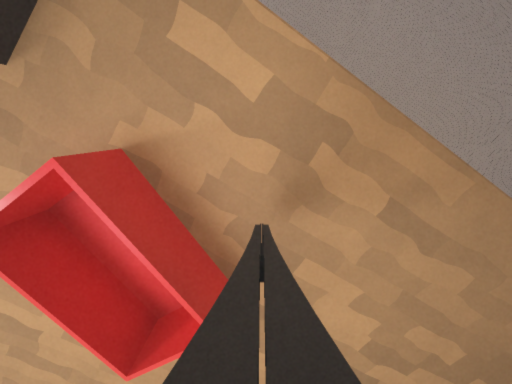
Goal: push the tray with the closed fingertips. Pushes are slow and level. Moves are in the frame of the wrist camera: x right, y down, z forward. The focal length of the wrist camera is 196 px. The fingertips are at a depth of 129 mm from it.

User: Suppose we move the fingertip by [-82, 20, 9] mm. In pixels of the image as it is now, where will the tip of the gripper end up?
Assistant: [145, 260]

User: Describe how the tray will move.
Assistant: It slides along with almost no turn.

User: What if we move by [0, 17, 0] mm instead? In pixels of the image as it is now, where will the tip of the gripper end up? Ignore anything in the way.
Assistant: [261, 259]

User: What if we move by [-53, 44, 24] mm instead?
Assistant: [192, 284]
